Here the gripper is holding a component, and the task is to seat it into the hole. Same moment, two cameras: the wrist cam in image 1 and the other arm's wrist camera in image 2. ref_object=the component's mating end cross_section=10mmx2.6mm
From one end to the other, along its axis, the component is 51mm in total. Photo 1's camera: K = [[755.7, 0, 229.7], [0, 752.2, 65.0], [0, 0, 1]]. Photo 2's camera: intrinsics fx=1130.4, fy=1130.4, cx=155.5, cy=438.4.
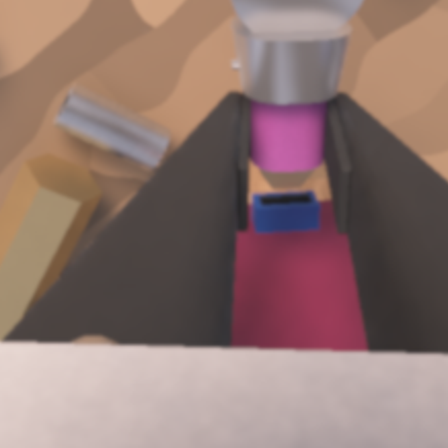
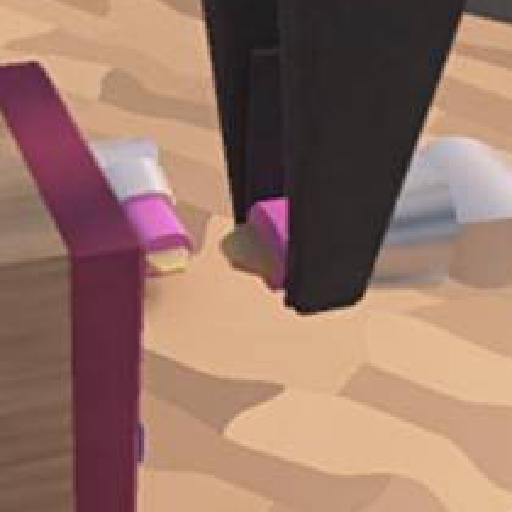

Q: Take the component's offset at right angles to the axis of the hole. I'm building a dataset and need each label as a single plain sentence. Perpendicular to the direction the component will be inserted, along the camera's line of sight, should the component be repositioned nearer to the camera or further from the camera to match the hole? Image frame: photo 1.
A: It should be repositioned further from the camera.
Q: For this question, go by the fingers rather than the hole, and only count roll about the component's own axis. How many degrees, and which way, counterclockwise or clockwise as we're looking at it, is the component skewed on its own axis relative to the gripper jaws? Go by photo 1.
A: 9 degrees counterclockwise
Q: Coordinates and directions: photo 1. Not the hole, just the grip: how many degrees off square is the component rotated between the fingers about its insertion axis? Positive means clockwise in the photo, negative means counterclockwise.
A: -9°
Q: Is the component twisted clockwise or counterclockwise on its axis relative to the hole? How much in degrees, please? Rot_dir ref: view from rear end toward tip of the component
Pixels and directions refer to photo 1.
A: 0°
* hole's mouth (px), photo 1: (285, 199)
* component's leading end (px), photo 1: (285, 187)
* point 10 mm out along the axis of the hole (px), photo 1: (286, 159)
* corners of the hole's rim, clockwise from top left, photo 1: (260, 196), (307, 194), (310, 201), (263, 204)
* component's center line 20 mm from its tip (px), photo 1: (288, 88)
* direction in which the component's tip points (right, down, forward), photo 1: [0.00, 0.94, 0.33]
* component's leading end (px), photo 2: (226, 255)
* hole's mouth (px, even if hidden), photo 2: (129, 414)
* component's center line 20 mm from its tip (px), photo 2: (348, 233)
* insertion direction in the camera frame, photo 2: [-0.95, 0.20, -0.26]
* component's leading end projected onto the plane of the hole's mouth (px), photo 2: (122, 273)
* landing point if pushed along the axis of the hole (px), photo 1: (283, 260)
